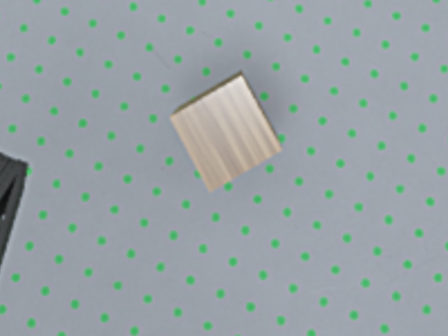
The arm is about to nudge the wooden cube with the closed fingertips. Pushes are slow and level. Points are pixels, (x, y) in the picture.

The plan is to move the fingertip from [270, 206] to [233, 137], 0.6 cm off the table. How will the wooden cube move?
It slides along with almost no turn.

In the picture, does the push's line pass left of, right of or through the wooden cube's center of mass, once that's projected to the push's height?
Through it

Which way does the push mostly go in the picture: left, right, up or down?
up
